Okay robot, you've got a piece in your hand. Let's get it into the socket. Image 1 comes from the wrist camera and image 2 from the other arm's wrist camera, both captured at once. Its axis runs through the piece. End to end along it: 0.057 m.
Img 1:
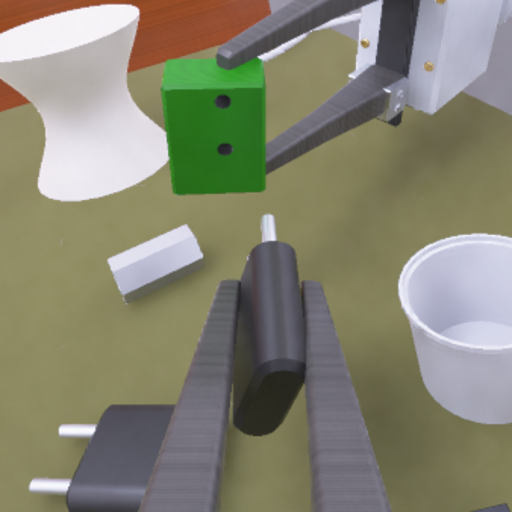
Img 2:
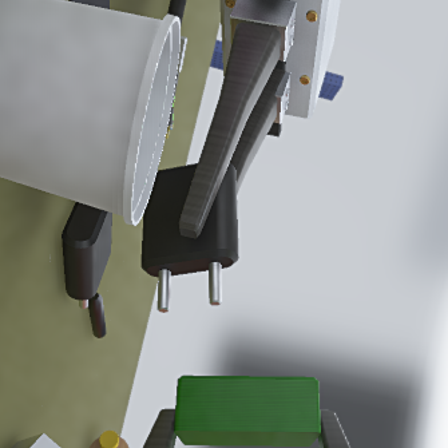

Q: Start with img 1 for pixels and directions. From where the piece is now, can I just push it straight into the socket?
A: Not yet. Swing the piece's rear end 3° toward the camera, pivoting on its leading end. Roll it 14° counterclockwise, as seen from its rear end. Shift the piece 10.5 mm left and 28.1 mm toward the camera. Then slide it straight in.
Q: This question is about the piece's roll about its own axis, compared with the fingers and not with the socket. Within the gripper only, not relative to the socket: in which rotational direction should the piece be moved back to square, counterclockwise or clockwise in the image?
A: Counterclockwise
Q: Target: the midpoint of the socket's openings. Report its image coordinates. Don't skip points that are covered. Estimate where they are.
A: [224, 126]
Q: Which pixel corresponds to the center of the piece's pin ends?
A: [260, 238]
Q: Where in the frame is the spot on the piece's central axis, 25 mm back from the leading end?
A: [264, 301]
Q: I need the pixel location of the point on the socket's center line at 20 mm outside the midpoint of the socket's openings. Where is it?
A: [224, 163]
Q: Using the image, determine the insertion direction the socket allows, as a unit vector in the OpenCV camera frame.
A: [-0.08, -0.58, 0.81]
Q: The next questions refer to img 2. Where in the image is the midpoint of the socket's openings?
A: [268, 385]
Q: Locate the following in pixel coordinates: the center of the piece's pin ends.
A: [189, 307]
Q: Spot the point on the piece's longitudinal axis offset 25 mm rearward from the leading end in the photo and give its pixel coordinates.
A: [189, 244]
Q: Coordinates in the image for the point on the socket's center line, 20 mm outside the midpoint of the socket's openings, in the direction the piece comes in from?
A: [268, 330]
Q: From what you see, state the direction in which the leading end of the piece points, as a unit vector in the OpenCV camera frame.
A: [0.04, 0.91, -0.42]
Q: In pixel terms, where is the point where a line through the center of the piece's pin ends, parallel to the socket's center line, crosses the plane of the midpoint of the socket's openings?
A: [184, 376]
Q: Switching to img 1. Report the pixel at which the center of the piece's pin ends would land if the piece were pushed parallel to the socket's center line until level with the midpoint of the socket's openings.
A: [257, 189]
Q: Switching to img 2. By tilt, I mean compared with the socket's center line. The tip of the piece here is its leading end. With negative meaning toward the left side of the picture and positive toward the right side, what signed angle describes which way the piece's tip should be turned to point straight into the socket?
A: -3°
